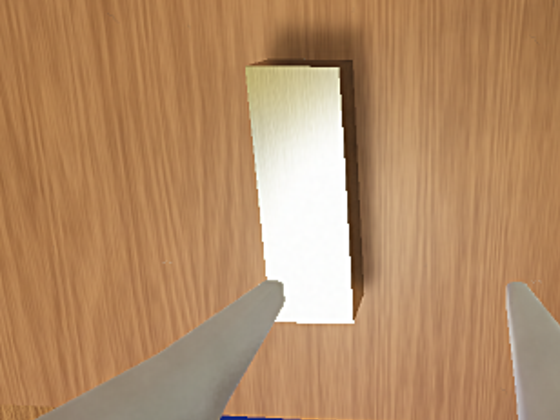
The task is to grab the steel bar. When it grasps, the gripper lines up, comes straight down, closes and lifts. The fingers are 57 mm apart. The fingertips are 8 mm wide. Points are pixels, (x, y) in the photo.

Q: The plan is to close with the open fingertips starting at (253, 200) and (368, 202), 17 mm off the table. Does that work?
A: Yes
